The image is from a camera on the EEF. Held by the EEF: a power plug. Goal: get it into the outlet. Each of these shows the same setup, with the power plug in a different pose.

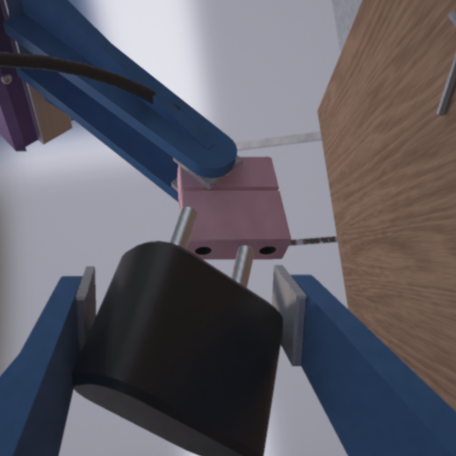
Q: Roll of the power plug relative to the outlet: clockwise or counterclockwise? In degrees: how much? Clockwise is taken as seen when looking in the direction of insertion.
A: clockwise, 31°
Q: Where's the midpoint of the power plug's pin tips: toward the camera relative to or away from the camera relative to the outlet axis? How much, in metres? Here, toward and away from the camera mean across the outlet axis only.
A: toward, 0.0187 m
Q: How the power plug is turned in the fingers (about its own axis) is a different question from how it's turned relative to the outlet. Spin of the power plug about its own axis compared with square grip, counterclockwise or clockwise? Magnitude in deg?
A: clockwise, 31°
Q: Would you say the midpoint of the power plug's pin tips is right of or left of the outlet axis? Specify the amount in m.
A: left, 0.0037 m
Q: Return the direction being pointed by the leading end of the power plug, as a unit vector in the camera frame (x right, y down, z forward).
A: [0.33, -0.73, 0.60]

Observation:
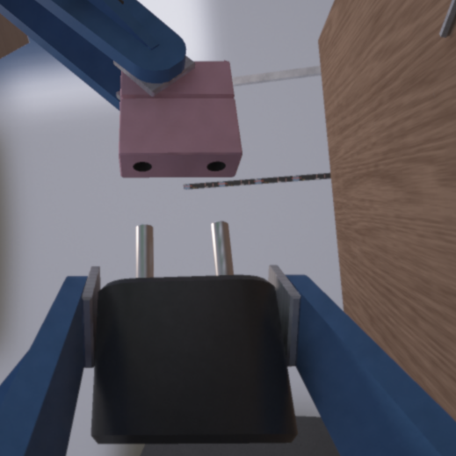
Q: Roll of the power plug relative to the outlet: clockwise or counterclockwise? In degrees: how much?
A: counterclockwise, 5°
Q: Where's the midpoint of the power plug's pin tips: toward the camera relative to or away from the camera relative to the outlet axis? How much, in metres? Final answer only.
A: away, 0.0066 m
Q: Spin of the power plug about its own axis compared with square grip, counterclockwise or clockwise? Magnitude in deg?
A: counterclockwise, 5°
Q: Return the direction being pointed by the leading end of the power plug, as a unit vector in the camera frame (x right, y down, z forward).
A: [-0.01, -0.86, 0.51]

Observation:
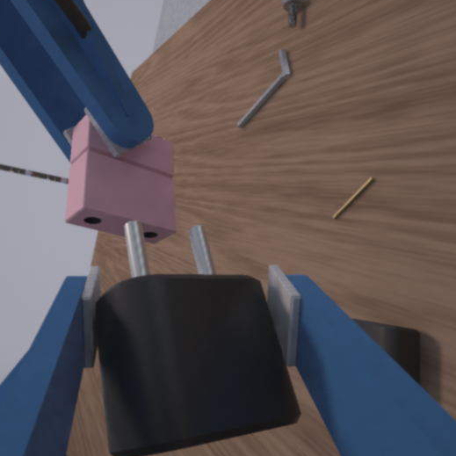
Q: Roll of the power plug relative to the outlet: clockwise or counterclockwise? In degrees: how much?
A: counterclockwise, 6°
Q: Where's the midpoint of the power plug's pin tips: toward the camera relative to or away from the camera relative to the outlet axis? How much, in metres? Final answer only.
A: toward, 0.0128 m
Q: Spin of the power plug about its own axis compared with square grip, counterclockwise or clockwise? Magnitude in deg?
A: clockwise, 28°
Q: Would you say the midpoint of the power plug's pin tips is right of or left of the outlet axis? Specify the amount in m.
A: right, 0.0117 m
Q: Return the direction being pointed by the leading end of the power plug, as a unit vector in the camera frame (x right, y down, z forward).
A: [-0.17, -0.85, 0.50]

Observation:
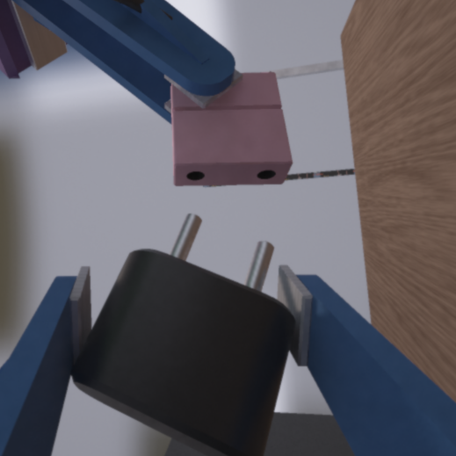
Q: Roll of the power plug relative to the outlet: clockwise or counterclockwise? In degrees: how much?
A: clockwise, 2°
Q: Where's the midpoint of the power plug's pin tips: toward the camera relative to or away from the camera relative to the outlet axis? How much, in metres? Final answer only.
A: away, 0.0010 m
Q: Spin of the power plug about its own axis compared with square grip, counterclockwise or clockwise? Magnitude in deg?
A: clockwise, 1°
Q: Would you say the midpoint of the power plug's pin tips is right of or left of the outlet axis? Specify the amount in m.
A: left, 0.0017 m
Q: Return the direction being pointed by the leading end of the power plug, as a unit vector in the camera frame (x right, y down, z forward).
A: [0.40, -0.76, 0.51]

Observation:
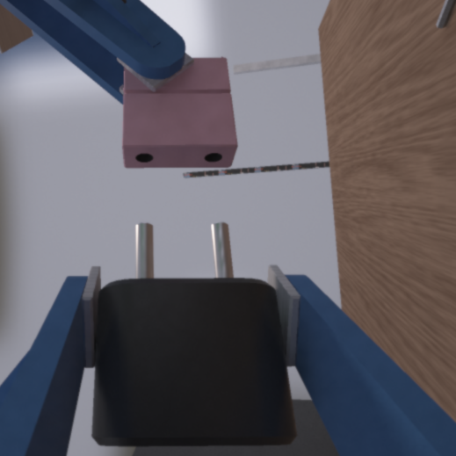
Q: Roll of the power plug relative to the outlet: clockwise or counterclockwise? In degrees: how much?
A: 0°
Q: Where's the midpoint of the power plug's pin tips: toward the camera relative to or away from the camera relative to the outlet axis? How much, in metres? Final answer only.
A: 0.0000 m
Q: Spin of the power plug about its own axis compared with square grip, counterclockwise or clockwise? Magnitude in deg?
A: 0°
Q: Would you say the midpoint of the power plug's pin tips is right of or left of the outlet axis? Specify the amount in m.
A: 0.0000 m
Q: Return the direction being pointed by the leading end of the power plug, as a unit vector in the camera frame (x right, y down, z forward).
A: [-0.01, -0.87, 0.49]
